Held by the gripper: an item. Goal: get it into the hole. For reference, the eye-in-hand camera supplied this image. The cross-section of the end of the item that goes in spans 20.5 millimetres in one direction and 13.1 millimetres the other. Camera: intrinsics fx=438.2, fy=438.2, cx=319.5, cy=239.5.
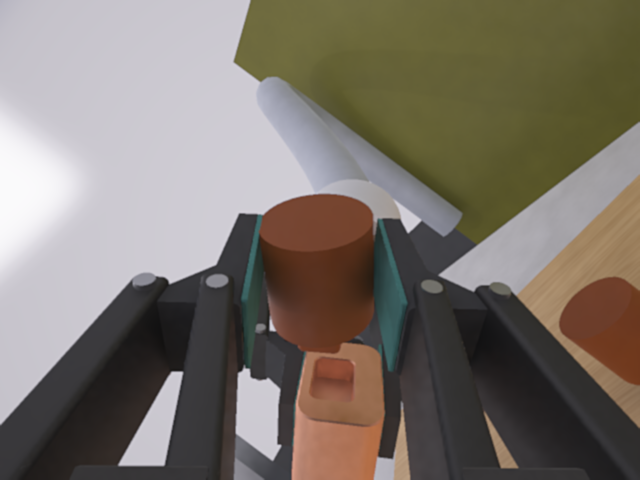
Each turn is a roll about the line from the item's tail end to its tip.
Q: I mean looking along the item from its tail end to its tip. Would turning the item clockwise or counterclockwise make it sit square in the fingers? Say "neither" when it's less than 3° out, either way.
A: Counterclockwise
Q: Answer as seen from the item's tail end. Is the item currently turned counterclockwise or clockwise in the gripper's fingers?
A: Clockwise
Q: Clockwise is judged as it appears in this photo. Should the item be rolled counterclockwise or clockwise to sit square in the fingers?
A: Counterclockwise
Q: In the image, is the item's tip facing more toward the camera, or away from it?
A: Away
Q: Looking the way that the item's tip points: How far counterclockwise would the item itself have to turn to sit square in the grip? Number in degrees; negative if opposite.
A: 12
